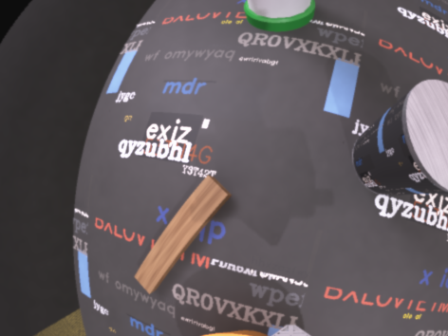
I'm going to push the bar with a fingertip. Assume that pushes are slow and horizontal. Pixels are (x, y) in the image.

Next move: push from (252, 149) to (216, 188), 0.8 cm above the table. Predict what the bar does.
It slides along with almost no turn.
